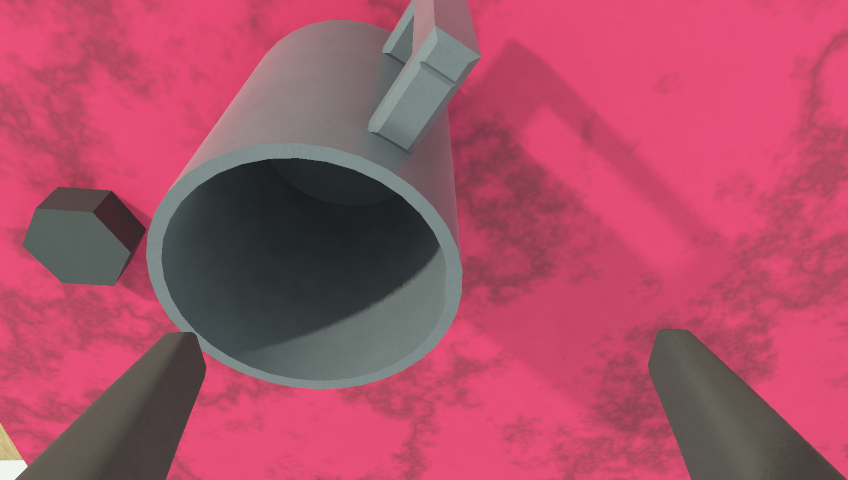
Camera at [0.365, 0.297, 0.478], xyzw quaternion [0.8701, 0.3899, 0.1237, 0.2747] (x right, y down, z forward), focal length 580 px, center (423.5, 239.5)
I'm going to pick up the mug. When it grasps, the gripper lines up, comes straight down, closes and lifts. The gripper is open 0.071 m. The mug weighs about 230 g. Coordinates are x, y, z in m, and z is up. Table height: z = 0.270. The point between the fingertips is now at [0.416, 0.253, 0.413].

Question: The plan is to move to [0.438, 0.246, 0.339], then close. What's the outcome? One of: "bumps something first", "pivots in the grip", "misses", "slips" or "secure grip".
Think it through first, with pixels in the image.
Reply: Open fingertips: [333, 215] and [584, 213]
Their height above the table: 0.069 m
Way in: clear.
The fingers overlap it by 0.028 m from their tips.
Width at the pads: 0.004 m
Once gripped, the pads press on it head-on.
Weight: about 230 g
Center of mass: [344, 161], 0.033 m horizontally from the middle of where it's gripped
The pads can hold that.
Answer: secure grip

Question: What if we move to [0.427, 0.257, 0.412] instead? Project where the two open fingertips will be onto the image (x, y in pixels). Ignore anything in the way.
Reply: [273, 372] and [702, 369]

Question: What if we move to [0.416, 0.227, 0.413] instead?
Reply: [110, 422] and [516, 420]

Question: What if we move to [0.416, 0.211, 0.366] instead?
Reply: [157, 295] and [439, 294]

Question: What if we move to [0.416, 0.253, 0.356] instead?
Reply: [276, 175] and [574, 173]
